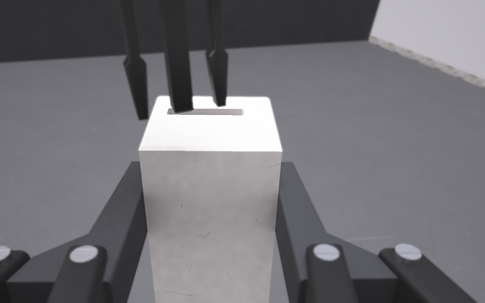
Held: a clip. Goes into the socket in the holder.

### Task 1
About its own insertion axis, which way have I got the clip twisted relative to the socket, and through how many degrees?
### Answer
Counterclockwise, through 19 degrees.
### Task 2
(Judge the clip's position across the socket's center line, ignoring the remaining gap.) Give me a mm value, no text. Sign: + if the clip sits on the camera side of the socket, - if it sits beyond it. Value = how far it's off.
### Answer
23.1
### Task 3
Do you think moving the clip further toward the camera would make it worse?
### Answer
Yes
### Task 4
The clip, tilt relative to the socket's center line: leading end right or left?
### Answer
right
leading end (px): (182, 109)
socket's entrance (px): (205, 111)
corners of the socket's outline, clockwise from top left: (168, 107), (243, 108), (244, 115), (166, 114)
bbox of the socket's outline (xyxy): [166, 107, 244, 115]
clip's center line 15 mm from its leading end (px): (174, 36)
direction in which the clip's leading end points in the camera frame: [0.02, 0.88, 0.48]
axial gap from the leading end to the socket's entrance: 11.0 mm
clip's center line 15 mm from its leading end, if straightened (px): (178, 36)
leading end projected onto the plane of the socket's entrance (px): (184, 155)
